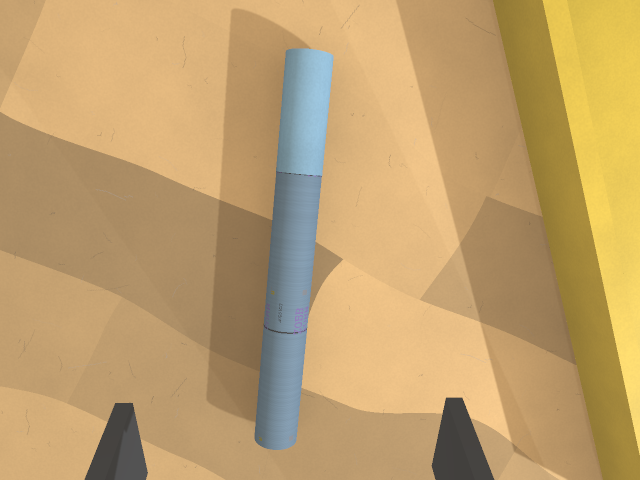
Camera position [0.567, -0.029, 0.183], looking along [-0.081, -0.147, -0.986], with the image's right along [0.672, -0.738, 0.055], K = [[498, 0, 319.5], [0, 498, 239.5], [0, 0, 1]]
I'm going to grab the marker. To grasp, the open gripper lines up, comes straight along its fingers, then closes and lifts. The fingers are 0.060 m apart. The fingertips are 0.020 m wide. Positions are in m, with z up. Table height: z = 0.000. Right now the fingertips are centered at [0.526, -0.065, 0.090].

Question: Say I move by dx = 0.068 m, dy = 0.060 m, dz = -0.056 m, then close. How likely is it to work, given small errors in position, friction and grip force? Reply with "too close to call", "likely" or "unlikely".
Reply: unlikely
